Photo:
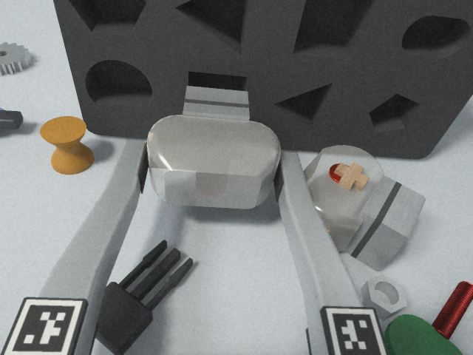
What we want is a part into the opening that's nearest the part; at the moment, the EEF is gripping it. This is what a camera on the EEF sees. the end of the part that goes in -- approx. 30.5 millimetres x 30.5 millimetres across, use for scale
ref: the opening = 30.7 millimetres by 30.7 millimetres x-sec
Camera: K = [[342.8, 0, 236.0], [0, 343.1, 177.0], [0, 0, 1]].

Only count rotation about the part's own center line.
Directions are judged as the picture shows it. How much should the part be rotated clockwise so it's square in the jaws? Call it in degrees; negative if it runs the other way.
0
